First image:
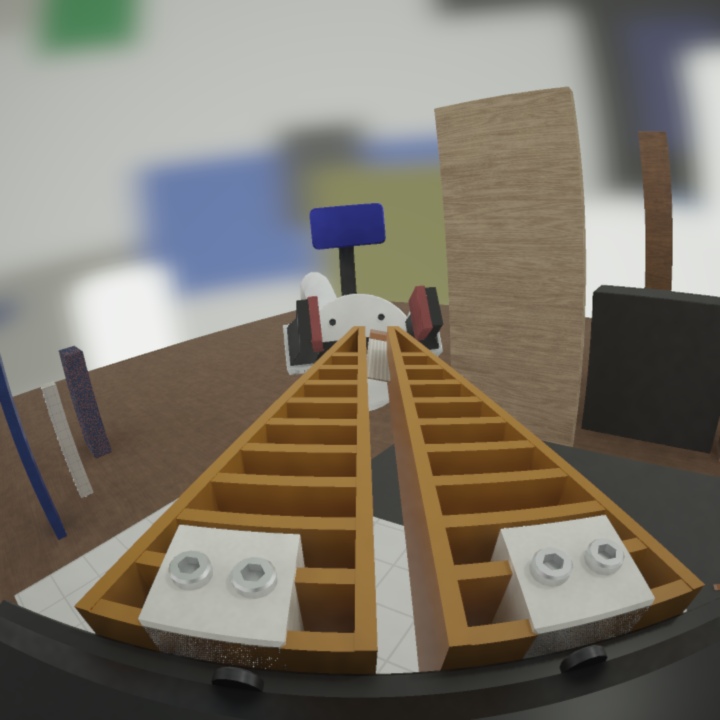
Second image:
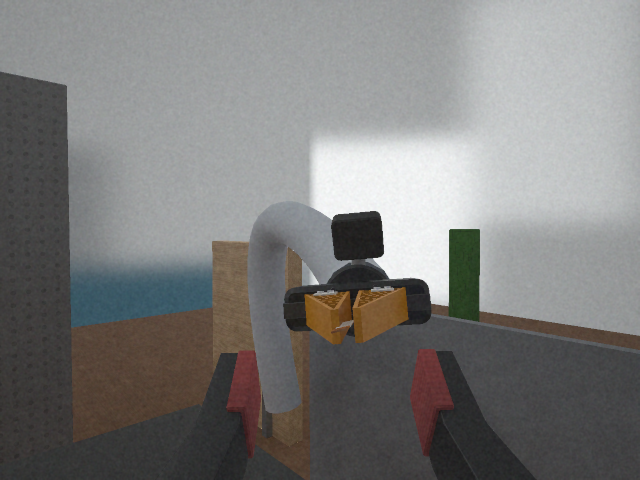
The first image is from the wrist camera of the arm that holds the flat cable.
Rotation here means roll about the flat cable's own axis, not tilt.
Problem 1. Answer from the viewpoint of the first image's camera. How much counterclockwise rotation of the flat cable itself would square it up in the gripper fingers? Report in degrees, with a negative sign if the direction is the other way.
9.7
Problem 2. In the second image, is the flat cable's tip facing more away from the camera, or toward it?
Toward
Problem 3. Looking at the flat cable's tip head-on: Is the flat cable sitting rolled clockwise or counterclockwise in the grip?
Counterclockwise
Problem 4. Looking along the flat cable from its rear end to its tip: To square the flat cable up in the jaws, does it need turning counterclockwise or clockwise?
Counterclockwise
